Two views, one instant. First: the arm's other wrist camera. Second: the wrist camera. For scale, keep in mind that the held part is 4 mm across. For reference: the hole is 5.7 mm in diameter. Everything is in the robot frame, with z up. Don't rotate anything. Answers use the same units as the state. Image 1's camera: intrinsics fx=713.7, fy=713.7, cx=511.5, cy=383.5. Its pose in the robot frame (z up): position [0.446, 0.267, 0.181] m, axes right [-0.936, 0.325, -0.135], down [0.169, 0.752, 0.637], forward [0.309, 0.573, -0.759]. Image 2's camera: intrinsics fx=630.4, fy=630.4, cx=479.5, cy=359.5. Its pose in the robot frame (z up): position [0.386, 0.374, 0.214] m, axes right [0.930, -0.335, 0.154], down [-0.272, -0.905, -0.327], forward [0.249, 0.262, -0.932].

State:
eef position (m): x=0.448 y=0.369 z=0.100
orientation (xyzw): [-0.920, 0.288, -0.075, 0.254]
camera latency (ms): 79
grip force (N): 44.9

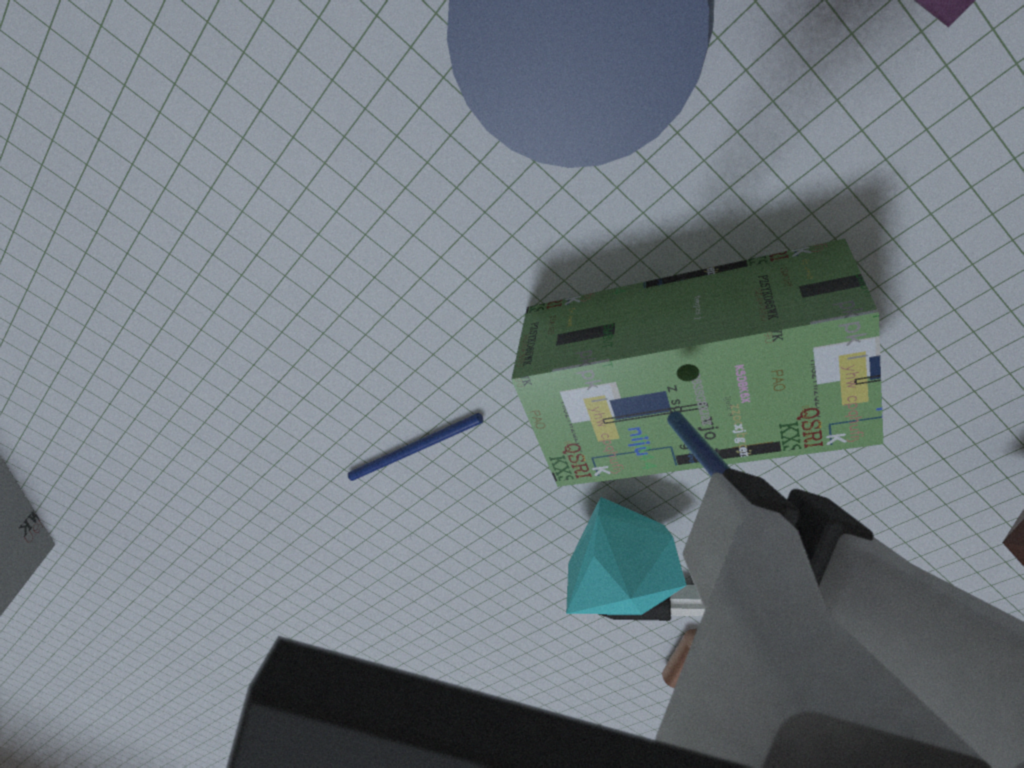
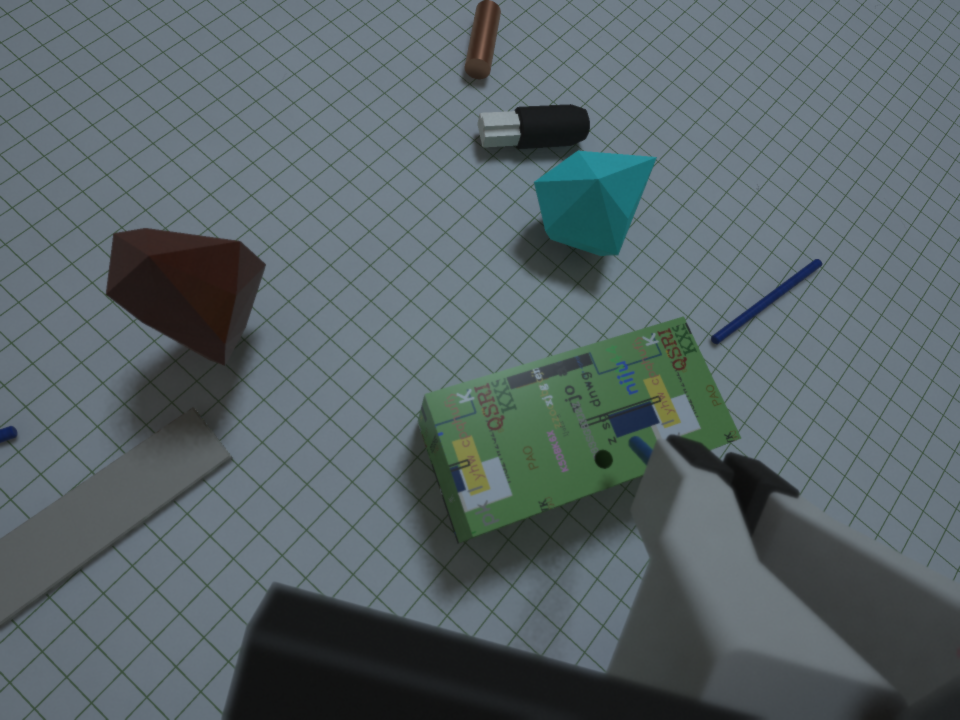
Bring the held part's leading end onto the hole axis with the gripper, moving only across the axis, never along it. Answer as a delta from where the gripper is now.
x=-0.004 y=0.000 z=0.000
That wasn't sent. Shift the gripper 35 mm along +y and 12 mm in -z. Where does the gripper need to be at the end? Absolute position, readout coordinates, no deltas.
x=0.448 y=0.404 z=0.088
